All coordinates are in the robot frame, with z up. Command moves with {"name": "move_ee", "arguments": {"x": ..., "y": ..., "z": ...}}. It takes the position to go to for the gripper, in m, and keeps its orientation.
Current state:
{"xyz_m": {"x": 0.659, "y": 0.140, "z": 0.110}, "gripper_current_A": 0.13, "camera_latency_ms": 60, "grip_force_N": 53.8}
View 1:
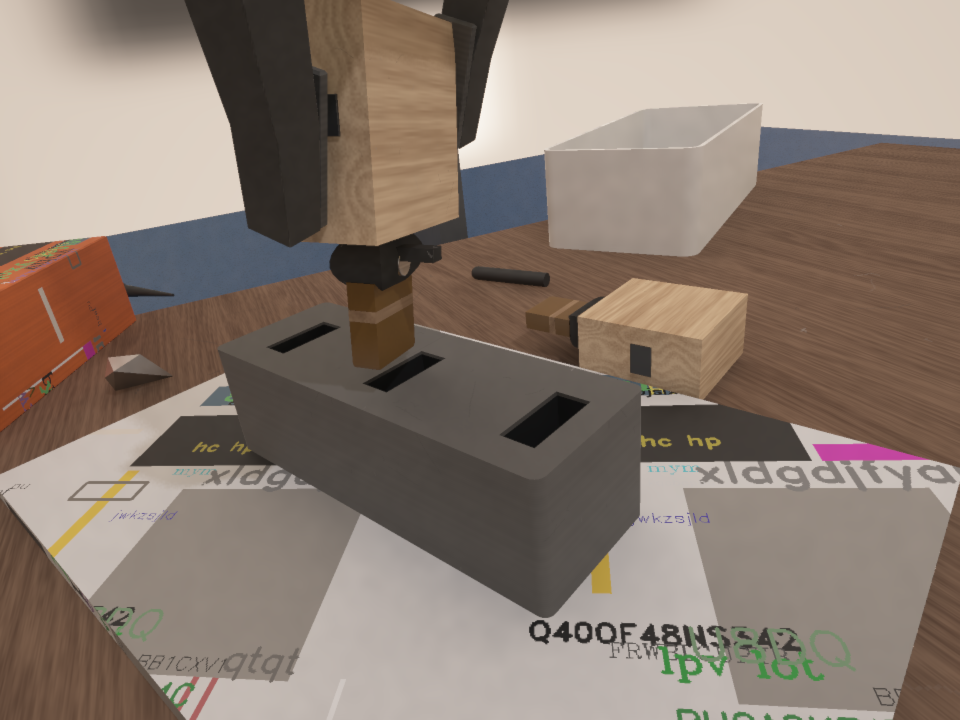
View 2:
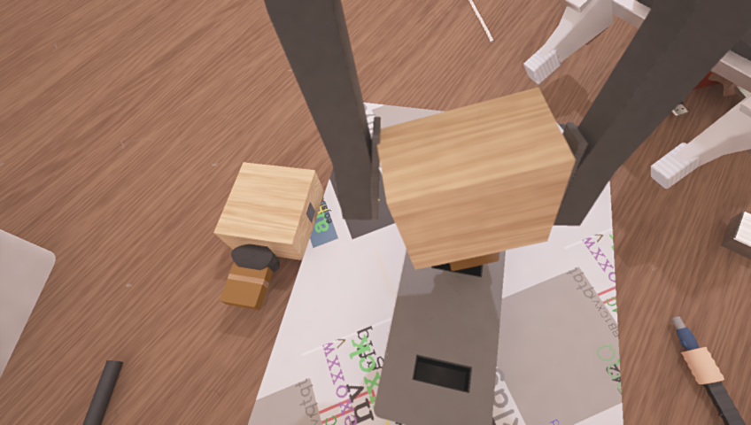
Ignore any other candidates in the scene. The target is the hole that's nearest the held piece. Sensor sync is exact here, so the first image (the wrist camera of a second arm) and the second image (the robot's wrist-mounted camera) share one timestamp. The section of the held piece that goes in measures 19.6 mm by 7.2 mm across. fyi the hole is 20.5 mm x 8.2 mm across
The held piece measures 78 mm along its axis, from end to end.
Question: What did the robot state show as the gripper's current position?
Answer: {"x": 0.659, "y": 0.140, "z": 0.110}
